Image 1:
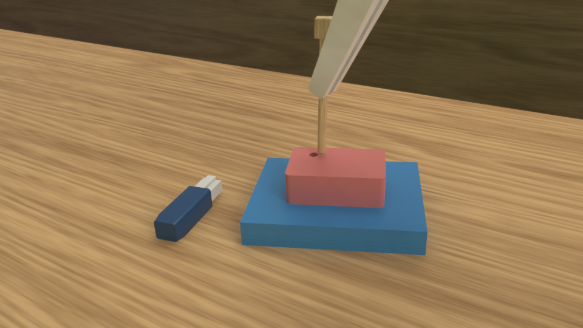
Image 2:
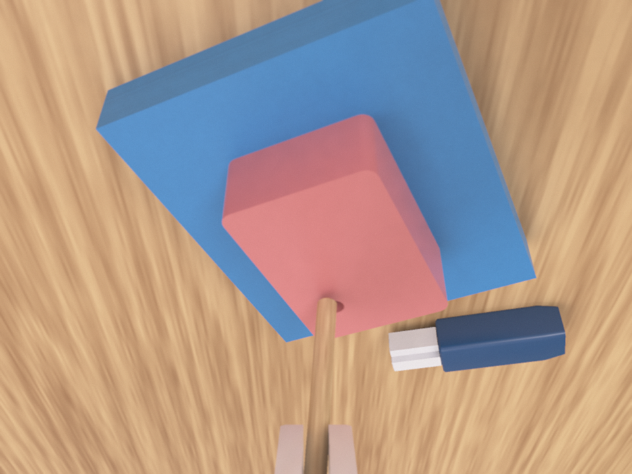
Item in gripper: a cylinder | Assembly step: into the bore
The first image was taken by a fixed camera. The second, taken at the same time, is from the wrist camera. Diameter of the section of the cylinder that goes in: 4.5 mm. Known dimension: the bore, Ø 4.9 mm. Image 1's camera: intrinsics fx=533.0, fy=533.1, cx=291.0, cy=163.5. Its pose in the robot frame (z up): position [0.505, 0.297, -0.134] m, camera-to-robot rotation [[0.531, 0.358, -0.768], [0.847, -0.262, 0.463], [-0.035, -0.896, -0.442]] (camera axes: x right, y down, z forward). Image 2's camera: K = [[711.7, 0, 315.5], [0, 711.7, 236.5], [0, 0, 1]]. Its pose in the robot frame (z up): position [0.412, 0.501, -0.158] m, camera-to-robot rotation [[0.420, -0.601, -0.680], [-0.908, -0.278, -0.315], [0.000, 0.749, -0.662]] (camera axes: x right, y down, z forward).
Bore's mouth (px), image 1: [313, 154]
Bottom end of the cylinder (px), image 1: [321, 152]
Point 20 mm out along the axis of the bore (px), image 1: [312, 119]
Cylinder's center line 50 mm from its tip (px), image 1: [323, 59]
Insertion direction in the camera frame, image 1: [0.04, 0.90, 0.44]
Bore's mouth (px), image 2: [333, 307]
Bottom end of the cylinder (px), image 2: [327, 301]
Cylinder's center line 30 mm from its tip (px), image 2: [319, 422]
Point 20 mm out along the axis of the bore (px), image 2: [335, 383]
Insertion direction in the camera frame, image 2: [0.00, -0.75, 0.66]
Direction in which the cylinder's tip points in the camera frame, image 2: [0.07, -0.75, 0.66]
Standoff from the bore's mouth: 1.3 mm
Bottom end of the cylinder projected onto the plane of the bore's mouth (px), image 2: [327, 297]
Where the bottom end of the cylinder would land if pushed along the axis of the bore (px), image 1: [321, 154]

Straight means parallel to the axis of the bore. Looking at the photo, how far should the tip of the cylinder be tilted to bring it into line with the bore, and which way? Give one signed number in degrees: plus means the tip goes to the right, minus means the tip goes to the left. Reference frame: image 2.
-4°

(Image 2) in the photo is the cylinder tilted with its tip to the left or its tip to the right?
right

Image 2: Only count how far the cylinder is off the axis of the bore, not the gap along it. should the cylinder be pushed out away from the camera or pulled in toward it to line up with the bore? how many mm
pushed out away from the camera, 4.1 mm

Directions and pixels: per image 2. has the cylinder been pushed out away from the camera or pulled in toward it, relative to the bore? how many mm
pulled in toward the camera, 4.1 mm

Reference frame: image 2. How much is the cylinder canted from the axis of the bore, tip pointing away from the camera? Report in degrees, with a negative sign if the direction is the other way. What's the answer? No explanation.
0

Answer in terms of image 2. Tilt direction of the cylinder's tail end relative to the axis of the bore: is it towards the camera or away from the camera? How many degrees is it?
0 degrees

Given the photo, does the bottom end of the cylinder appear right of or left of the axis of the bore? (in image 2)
Left

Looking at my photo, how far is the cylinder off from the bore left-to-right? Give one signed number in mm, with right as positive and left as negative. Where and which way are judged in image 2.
-1.4 mm

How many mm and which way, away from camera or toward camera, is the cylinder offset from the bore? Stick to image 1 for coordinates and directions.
0.8 mm toward the camera.
